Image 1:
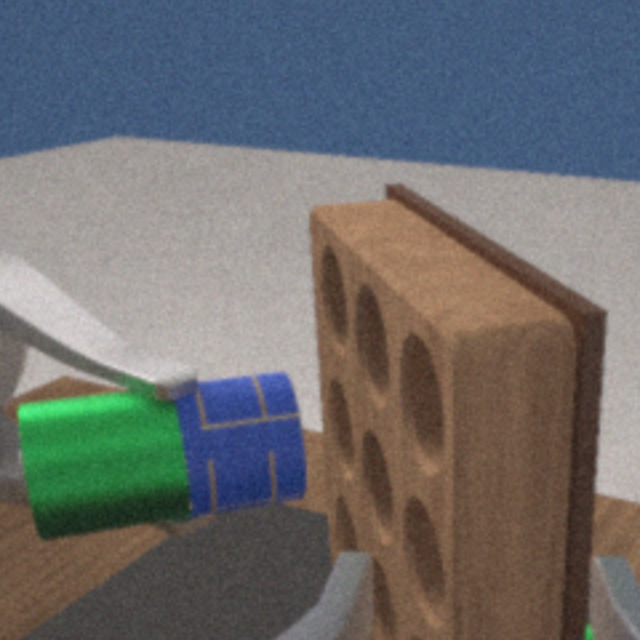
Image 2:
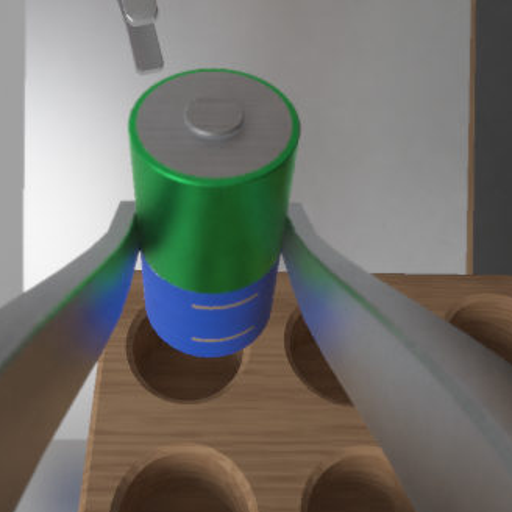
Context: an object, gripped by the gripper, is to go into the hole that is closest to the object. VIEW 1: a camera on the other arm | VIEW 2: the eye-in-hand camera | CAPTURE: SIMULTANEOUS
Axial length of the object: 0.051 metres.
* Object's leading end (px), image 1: [294, 435]
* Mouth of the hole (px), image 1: [420, 404]
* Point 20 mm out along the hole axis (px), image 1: [325, 418]
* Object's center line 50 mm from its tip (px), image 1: [30, 473]
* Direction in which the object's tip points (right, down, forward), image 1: [0.94, -0.15, 0.30]
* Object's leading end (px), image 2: [208, 298]
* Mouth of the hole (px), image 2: [188, 342]
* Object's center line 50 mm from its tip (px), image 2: [214, 119]
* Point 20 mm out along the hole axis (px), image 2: [187, 297]
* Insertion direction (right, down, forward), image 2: [0.00, 0.71, 0.70]
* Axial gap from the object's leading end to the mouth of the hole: 26 mm
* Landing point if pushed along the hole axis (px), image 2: [206, 357]
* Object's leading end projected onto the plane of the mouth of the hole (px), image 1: [415, 417]

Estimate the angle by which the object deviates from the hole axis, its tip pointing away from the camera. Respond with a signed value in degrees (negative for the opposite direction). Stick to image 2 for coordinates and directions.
0

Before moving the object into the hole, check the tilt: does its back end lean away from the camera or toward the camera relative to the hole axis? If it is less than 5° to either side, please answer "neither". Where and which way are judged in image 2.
neither

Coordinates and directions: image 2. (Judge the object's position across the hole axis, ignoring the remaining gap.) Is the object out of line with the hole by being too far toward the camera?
Yes

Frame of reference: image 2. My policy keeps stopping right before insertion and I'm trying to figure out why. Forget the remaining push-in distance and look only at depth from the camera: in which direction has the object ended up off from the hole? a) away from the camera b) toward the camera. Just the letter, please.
b
